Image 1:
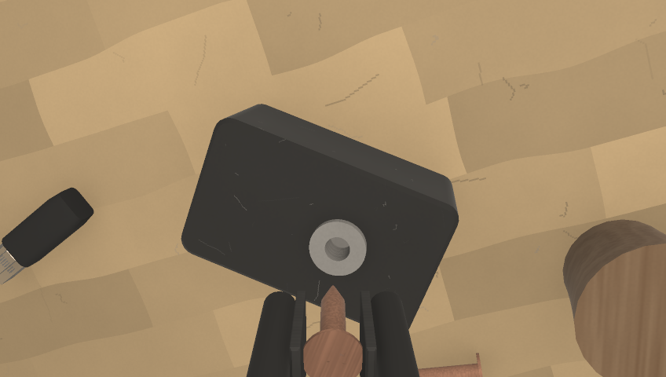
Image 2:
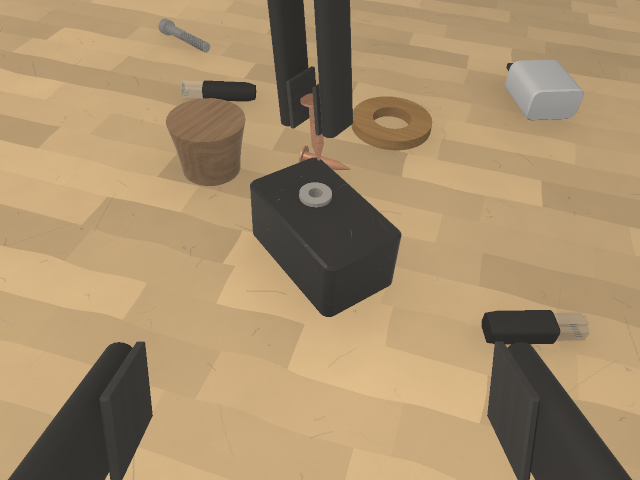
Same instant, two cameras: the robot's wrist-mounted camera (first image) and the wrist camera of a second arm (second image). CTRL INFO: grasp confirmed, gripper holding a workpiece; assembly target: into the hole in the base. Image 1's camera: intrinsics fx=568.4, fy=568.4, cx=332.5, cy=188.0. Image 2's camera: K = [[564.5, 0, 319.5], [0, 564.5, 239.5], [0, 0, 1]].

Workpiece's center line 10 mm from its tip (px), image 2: (317, 141)

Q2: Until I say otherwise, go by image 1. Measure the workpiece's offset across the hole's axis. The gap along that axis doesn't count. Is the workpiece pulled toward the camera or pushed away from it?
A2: pushed

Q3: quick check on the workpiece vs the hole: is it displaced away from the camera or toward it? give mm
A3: away from the camera, 2.9 mm
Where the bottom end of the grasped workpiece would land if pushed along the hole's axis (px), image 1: (342, 261)
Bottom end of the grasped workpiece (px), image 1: (333, 286)

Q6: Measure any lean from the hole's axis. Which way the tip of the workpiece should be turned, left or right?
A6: It should be turned to the right.

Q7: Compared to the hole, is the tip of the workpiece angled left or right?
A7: Left.
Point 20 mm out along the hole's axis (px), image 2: (317, 160)
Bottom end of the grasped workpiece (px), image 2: (318, 160)
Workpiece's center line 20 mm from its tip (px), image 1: (333, 328)
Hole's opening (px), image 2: (315, 192)
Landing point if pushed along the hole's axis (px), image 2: (317, 188)

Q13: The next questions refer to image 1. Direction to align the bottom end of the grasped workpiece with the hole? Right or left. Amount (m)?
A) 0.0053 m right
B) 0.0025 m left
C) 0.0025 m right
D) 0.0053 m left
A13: B

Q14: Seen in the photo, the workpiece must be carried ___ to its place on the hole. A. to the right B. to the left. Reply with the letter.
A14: B
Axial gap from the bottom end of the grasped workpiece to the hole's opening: 0.0176 m
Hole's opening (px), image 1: (337, 249)

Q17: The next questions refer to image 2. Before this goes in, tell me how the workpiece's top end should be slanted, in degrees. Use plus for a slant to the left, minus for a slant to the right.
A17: -6°

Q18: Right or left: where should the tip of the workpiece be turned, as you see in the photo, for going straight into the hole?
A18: left
